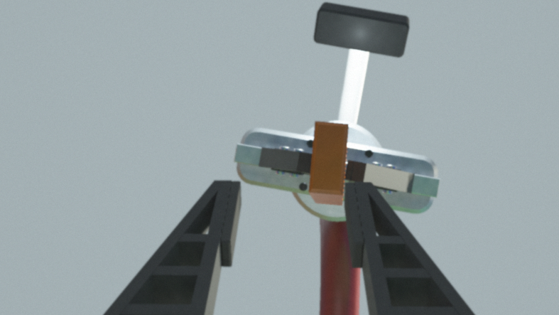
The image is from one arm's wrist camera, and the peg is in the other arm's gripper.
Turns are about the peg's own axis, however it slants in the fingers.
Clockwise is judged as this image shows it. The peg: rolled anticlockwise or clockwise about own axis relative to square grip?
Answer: Anticlockwise
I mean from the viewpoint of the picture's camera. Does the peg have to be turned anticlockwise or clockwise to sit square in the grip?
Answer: Clockwise
